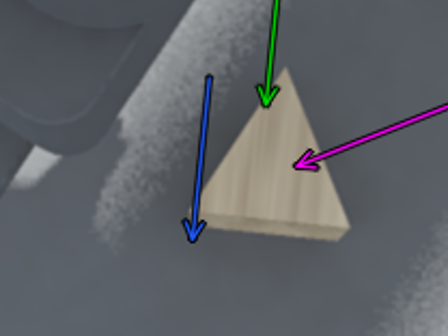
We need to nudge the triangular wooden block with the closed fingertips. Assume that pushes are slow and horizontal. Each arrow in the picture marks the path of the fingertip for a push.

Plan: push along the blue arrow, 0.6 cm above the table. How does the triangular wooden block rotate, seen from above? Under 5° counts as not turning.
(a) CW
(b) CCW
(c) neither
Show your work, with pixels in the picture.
The push goes from (209, 77) to (192, 239).
In the picture, it goes mostly down.
The center of mass is at (271, 177). Projected to the push's height, it's at (269, 181).
The push's line passes left of the center of mass.
Pushing down, left of the center of mass, turns it counterclockwise.
Answer: b
